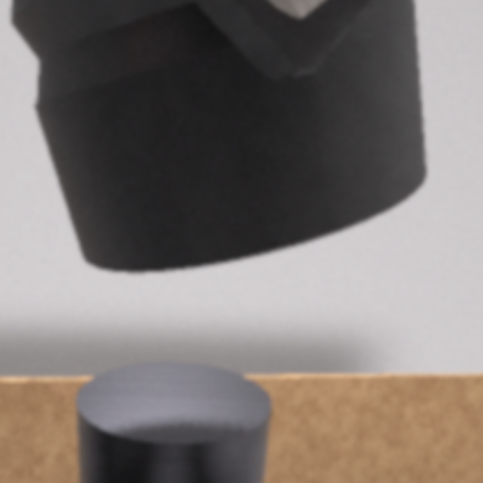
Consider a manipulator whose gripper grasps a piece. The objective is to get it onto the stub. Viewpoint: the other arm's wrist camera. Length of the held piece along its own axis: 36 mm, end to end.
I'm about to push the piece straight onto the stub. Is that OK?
Not yet. Swing the piece's tail end 16 degrees right and 4 degrees farther from the camera, pivoting on its leading end. Move the piece 5 mm left and 1 mm closer to the camera. Then push it straight on.
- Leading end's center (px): x=245, y=211
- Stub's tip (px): x=173, y=397
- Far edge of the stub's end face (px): x=179, y=362
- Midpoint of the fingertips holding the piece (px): x=153, y=20
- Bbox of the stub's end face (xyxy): [75, 362, 271, 443]
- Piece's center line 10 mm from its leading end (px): x=220, y=83
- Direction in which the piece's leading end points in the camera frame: [0.25, 0.86, 0.44]
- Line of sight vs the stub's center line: 66 degrees
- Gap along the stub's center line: 17 mm
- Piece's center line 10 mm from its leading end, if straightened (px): x=255, y=78
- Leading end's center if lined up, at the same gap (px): x=179, y=211
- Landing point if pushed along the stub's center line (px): x=232, y=395
